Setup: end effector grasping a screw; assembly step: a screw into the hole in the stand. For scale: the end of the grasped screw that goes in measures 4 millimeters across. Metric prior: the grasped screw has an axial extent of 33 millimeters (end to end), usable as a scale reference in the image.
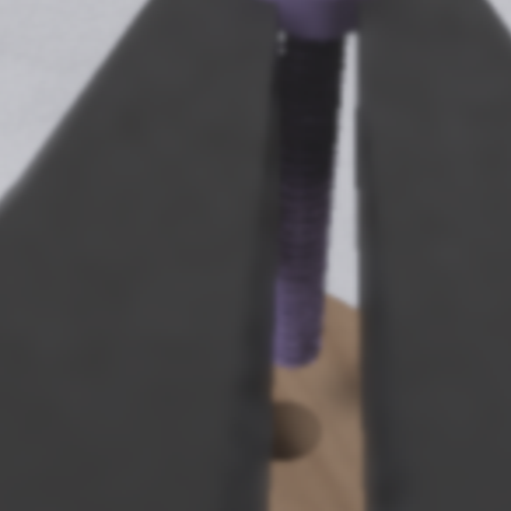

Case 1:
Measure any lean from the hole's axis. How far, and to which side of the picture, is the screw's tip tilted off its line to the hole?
3° to the left
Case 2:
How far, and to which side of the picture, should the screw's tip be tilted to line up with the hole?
3° to the right
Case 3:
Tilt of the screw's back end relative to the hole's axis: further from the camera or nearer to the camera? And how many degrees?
nearer, 1°
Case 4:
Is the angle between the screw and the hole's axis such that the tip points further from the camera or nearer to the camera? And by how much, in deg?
further, 1°
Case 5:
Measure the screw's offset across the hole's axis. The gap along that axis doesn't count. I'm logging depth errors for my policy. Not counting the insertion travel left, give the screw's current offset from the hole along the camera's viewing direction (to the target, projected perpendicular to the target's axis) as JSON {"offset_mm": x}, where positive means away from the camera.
{"offset_mm": 2.1}
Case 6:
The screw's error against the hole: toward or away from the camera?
Away
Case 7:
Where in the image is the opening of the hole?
[281, 430]
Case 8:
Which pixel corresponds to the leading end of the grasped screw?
[291, 348]
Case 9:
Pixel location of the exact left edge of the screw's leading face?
[261, 347]
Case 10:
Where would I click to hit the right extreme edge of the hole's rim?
[322, 430]
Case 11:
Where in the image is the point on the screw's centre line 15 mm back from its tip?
[303, 179]
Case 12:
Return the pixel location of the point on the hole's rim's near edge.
[281, 462]
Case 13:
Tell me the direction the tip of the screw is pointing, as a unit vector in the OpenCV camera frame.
[-0.03, 0.77, 0.63]
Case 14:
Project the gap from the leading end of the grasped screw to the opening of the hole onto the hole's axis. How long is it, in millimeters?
5.4 mm
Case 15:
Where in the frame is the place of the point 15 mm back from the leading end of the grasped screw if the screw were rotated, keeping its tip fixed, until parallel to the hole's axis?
[290, 175]
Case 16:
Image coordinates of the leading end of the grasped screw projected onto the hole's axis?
[280, 372]
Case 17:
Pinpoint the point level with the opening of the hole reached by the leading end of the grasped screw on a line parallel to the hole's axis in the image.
[291, 406]
